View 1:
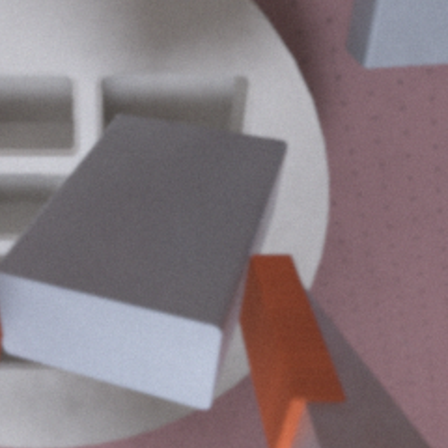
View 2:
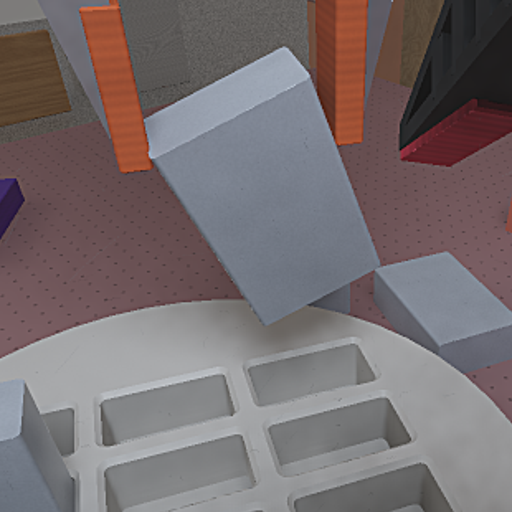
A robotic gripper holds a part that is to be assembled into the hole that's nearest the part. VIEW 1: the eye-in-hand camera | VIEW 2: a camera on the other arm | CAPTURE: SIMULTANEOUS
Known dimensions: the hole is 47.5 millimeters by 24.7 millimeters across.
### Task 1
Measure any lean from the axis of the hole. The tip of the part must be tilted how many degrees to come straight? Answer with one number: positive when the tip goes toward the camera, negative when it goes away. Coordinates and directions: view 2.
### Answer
+11°
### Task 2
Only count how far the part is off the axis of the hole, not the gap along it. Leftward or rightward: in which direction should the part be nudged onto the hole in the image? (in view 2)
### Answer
Leftward
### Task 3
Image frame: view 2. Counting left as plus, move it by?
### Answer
2.0 mm
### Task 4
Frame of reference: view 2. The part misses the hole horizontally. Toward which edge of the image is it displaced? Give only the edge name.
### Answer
right
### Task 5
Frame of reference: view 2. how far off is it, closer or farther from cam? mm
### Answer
farther, 2.9 mm
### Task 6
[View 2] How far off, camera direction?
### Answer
2.9 mm too far from the camera.
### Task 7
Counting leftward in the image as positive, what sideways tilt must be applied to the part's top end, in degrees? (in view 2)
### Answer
-19°
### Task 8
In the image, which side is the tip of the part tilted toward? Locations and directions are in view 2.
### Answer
Right
